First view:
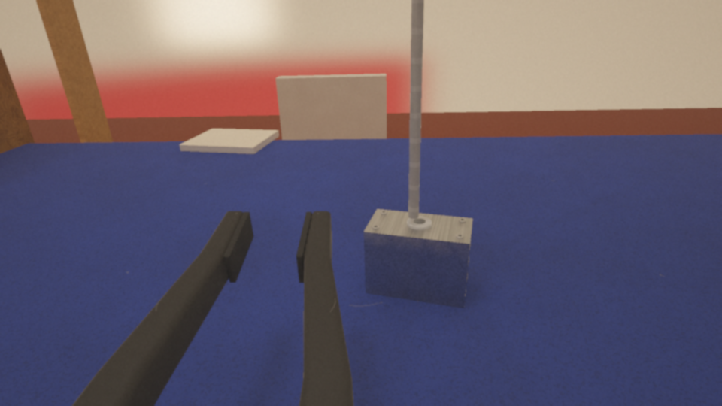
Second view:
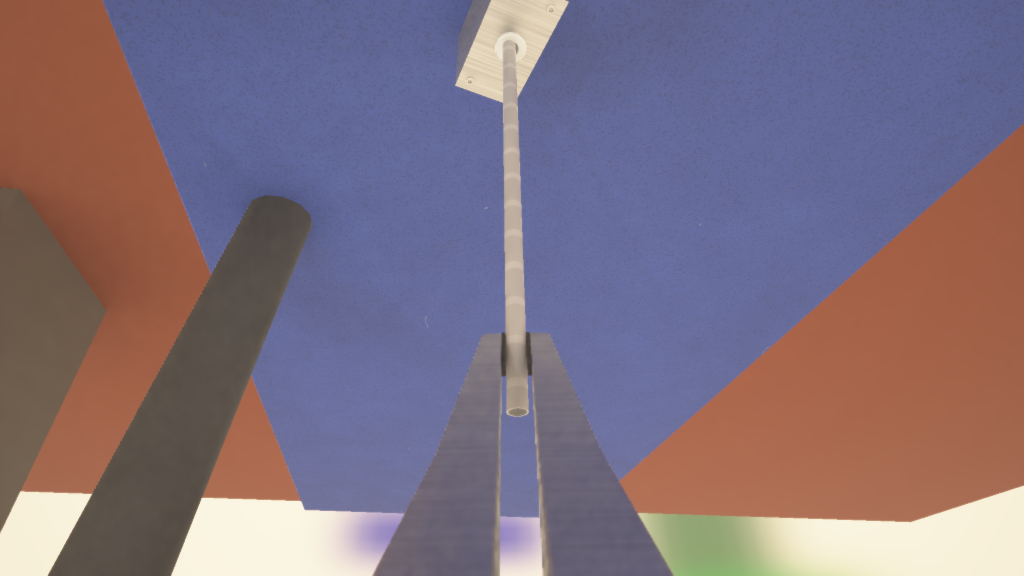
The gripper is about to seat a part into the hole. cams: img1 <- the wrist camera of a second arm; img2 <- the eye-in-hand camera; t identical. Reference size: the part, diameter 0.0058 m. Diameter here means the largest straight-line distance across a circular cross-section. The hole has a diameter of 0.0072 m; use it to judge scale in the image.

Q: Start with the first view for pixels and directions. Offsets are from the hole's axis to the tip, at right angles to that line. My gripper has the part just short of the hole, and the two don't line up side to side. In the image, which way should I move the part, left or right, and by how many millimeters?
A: Right, 3.4 mm
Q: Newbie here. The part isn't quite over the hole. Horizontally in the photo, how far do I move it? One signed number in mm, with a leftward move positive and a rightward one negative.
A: -3.4 mm
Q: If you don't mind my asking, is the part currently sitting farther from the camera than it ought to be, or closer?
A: closer
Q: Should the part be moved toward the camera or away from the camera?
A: away from the camera
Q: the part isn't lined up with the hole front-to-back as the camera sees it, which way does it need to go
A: back, away from the camera
